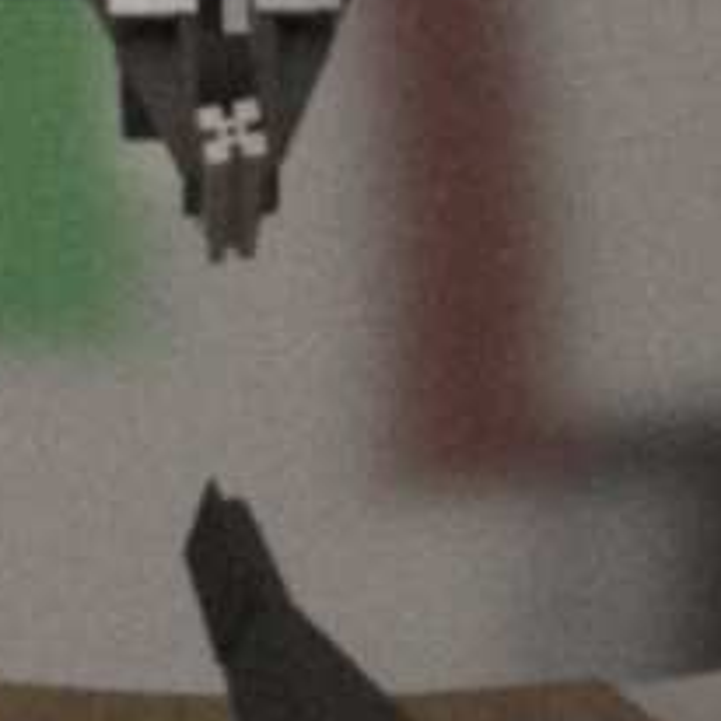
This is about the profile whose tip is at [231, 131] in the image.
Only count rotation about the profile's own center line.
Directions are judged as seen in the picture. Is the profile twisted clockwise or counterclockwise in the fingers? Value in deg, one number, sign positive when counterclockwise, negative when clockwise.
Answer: 9
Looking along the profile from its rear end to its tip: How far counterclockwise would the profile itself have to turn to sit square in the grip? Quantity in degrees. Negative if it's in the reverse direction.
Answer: 9
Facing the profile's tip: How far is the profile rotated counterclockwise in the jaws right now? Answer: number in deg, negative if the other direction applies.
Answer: 9
